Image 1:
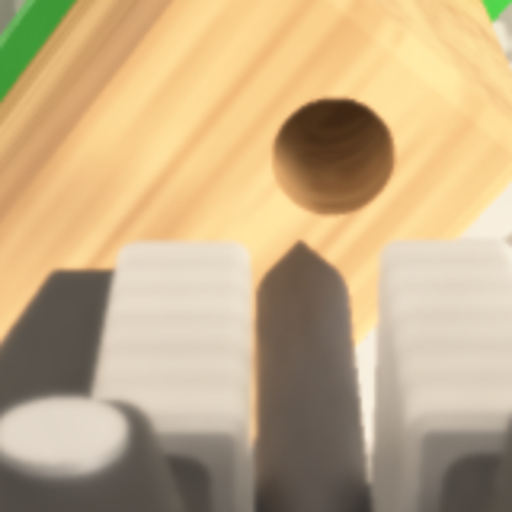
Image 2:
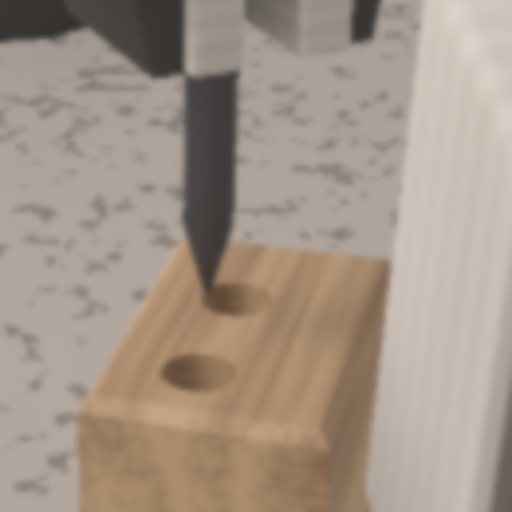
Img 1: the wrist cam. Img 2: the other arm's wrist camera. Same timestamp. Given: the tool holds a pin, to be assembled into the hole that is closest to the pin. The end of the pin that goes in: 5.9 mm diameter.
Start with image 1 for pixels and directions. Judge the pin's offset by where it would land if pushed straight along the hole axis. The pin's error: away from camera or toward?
Away from the camera.

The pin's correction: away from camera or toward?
Toward the camera.

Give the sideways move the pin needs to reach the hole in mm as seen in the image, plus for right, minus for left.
+3 mm

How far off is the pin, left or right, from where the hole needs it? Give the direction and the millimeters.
3 mm left
